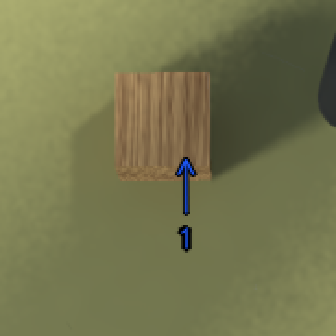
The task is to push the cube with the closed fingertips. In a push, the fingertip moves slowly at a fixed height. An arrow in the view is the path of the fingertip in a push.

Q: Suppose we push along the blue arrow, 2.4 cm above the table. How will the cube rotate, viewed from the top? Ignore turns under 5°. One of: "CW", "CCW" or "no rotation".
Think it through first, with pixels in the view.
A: The push goes from [186, 213] to [185, 159].
In the view, it goes mostly up.
The center of mass is at [164, 127].
The push's line passes right of the center of mass.
Pushing up, right of the center of mass, turns it counterclockwise.
Answer: CCW
